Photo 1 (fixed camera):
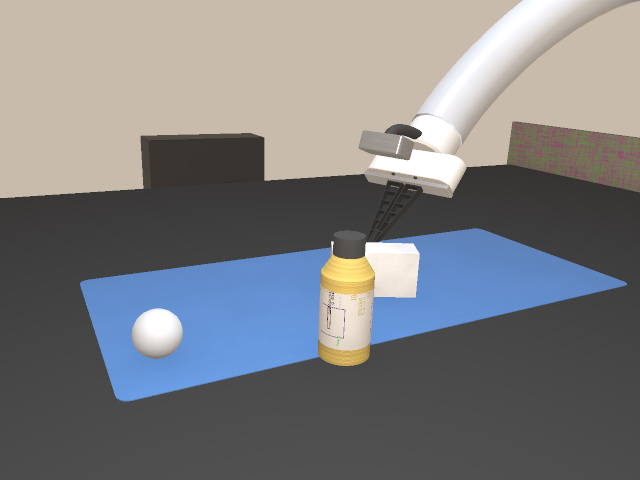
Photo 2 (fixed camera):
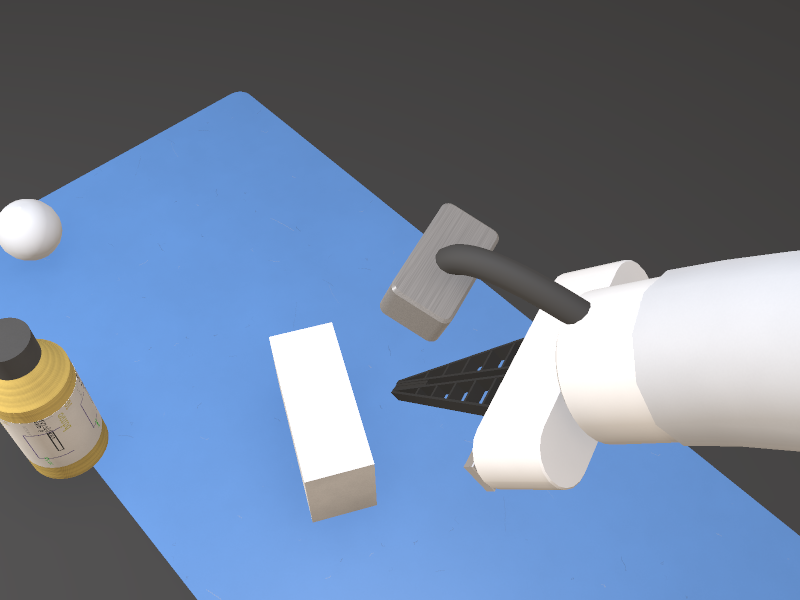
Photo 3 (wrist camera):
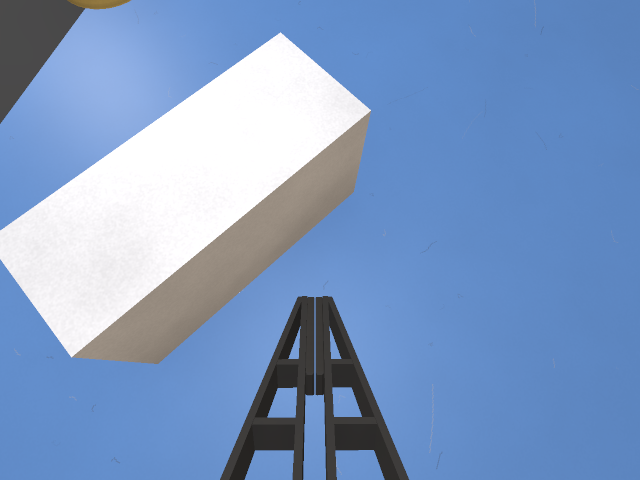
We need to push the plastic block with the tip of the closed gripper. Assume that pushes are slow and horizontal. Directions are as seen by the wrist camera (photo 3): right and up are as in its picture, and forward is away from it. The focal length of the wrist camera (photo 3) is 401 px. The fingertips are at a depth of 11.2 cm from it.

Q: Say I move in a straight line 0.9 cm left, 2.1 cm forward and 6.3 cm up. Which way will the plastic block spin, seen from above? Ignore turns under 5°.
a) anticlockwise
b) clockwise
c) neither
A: a

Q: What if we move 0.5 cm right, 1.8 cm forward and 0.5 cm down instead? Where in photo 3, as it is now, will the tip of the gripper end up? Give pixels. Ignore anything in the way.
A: [332, 312]
